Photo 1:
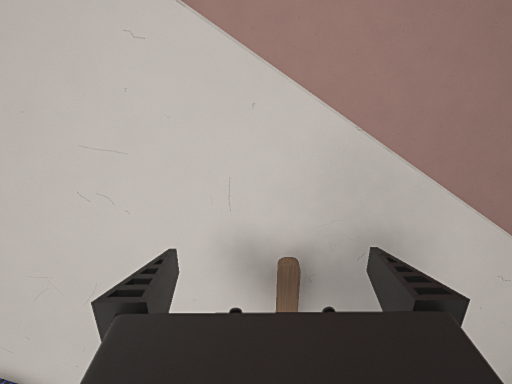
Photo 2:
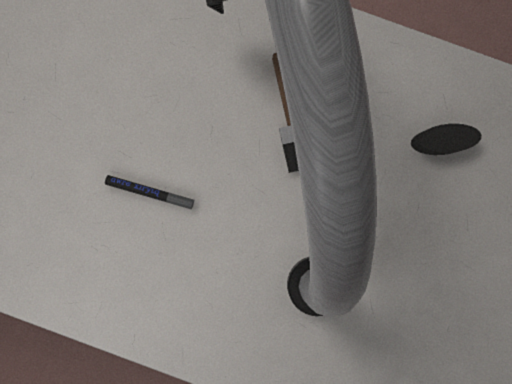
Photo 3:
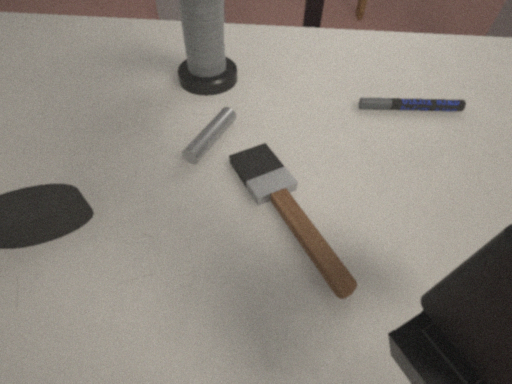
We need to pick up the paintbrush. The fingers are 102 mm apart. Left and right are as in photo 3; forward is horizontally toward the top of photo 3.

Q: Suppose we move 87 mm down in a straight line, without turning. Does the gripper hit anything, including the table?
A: Yes
